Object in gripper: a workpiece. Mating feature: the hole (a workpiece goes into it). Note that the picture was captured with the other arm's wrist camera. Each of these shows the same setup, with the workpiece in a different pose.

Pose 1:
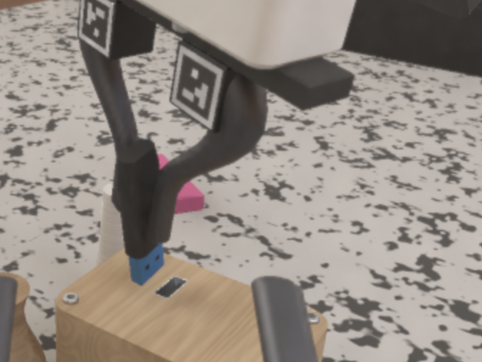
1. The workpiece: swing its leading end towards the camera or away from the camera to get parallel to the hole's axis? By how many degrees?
12° towards

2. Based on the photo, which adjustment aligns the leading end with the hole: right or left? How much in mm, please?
8 mm right

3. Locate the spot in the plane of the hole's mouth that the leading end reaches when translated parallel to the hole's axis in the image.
(147, 286)

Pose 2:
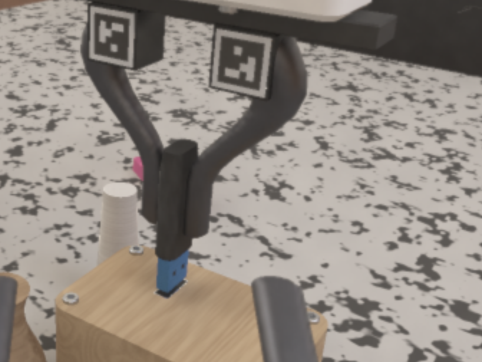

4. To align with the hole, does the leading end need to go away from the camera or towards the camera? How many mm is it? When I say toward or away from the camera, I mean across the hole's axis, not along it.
0 mm

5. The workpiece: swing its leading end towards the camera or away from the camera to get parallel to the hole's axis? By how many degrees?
0°

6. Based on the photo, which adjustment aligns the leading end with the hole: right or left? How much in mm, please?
0 mm

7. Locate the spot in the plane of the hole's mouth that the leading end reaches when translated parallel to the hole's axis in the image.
(171, 287)

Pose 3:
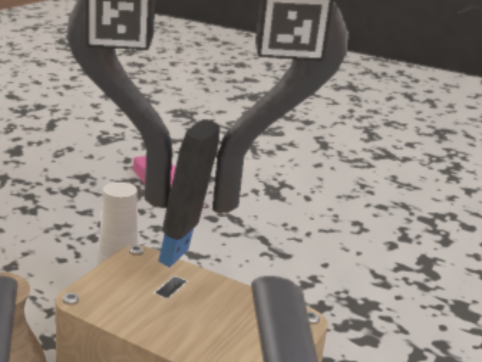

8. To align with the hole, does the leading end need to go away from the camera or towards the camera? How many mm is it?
2 mm towards

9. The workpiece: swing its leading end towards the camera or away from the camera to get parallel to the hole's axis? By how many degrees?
9° towards

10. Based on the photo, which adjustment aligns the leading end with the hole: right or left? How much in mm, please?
0 mm

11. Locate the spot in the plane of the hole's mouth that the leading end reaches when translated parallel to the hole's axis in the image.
(171, 283)

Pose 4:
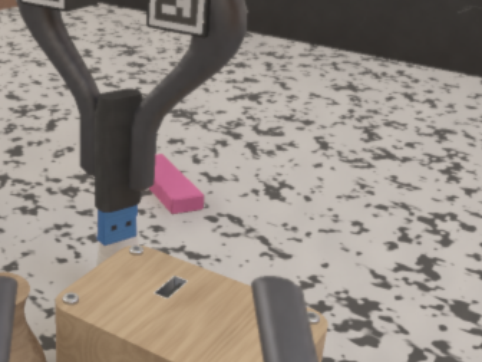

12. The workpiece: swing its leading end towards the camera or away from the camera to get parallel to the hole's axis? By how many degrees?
0°

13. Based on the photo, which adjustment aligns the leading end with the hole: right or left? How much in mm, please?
18 mm right

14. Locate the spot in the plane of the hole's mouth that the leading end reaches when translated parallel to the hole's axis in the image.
(115, 285)

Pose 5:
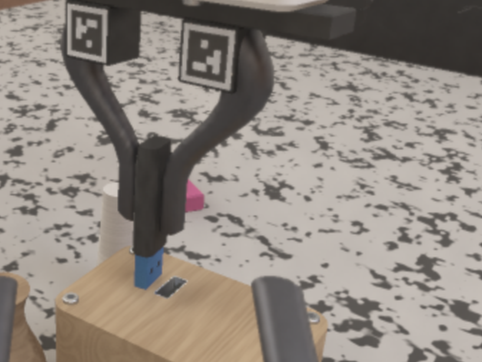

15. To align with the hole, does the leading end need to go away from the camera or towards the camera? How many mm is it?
1 mm towards

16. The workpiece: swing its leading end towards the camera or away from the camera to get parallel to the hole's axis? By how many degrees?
3° away

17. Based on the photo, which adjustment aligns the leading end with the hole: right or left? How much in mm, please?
8 mm right

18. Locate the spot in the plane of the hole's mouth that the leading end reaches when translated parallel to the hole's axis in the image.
(147, 283)

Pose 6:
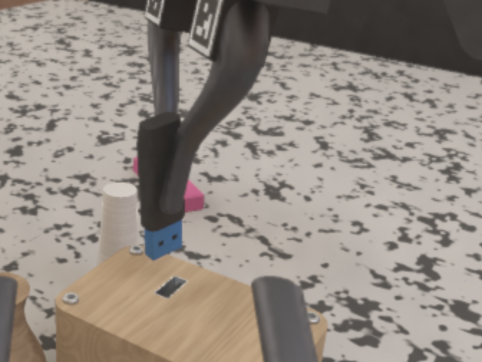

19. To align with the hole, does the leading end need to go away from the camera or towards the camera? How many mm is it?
5 mm towards

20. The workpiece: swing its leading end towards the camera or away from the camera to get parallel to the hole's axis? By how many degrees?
7° towards

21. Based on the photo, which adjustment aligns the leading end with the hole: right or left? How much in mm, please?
3 mm right

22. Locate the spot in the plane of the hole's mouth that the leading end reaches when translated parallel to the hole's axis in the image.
(162, 278)

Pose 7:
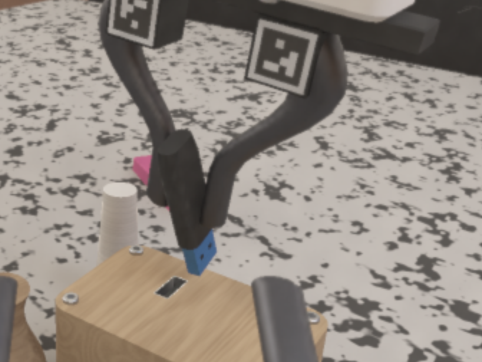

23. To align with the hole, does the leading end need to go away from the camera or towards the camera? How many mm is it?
3 mm towards

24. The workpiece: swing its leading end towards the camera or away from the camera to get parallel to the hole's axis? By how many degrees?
13° towards

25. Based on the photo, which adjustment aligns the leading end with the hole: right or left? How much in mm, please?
9 mm left

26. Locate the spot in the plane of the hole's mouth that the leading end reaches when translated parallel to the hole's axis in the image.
(200, 285)

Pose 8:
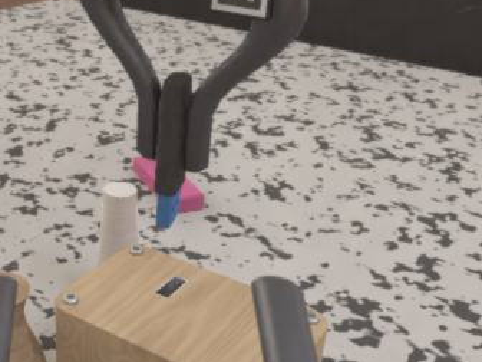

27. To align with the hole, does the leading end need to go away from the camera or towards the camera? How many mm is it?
8 mm towards

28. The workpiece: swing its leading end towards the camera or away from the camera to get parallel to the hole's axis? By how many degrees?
1° towards

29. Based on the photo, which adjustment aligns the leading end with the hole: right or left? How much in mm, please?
3 mm right

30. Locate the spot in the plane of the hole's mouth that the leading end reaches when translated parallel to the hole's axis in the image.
(163, 273)
